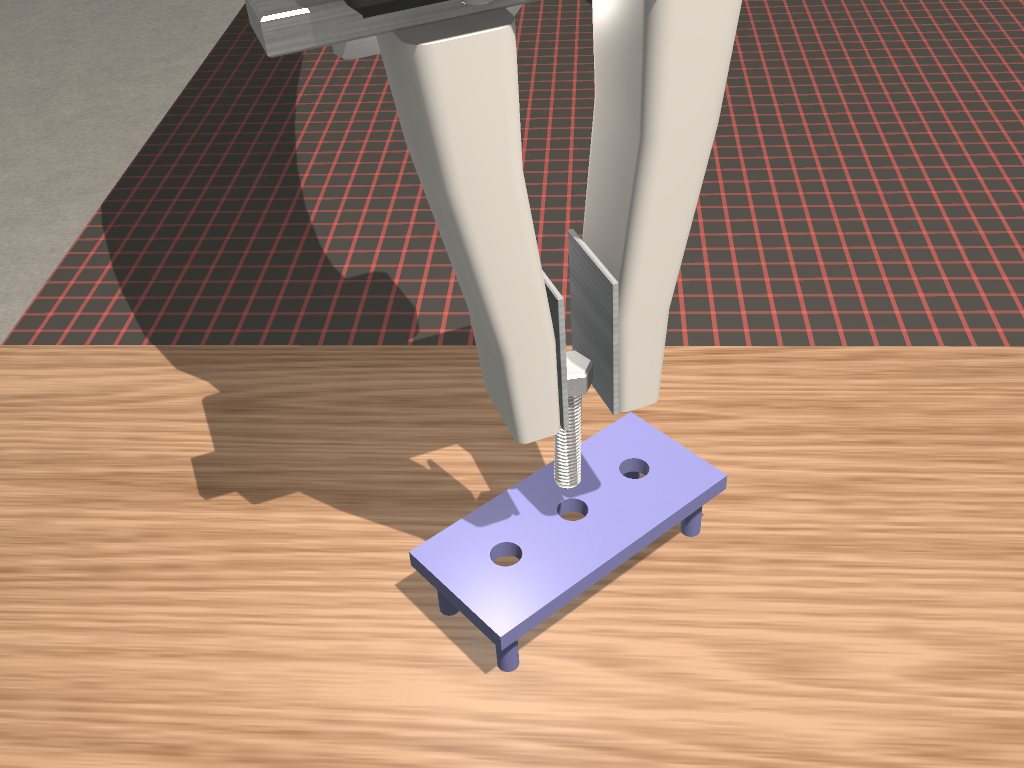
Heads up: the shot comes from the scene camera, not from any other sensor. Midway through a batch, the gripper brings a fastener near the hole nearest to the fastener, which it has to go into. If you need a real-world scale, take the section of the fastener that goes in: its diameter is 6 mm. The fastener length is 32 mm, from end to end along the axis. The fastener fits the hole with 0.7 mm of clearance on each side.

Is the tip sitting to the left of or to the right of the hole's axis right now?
Left
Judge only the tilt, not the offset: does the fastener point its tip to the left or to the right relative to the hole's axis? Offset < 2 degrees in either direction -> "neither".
neither
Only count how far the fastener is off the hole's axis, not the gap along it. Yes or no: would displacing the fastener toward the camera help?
No
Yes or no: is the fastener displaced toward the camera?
Yes
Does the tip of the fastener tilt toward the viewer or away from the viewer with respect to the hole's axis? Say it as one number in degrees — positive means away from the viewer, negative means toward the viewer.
-2
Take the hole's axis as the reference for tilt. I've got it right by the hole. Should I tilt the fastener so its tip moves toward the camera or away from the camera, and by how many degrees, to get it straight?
Tip away from the camera, 2°
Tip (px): (567, 480)
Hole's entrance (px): (572, 509)
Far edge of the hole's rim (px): (572, 498)
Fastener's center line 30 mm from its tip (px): (568, 372)
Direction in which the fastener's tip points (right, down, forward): [0.03, 0.80, 0.60]
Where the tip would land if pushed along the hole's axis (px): (568, 522)
